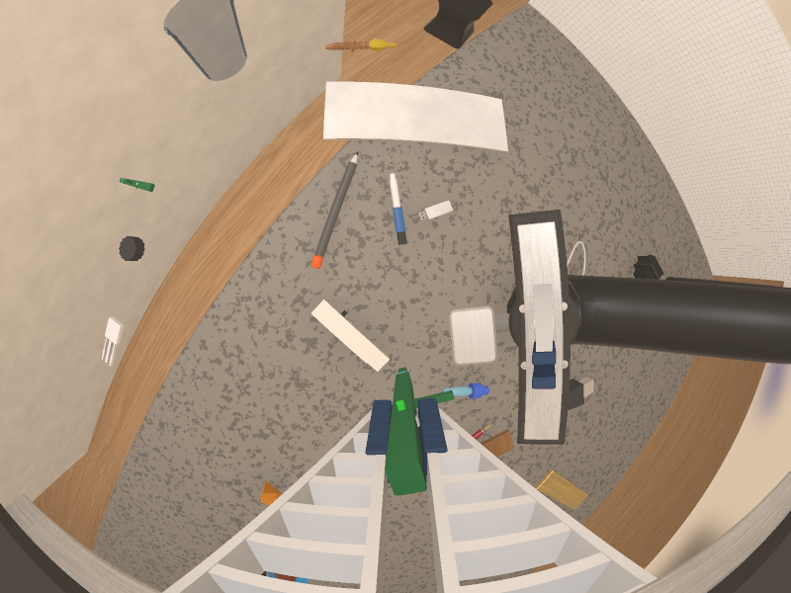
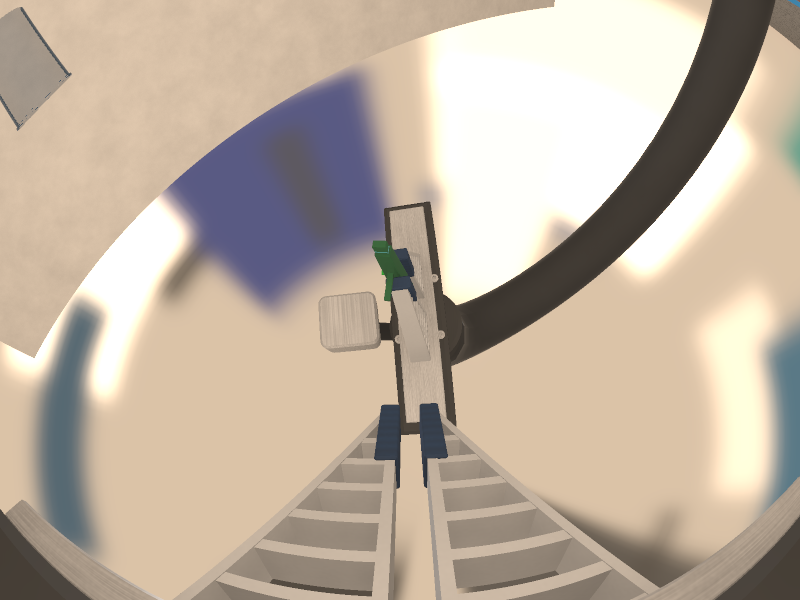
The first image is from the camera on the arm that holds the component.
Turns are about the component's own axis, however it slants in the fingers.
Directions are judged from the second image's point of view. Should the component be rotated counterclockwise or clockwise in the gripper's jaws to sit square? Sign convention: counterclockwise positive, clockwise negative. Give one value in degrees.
+12
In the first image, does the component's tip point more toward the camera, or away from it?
Away
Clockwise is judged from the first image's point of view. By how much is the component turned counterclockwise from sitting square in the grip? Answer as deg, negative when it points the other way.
+12
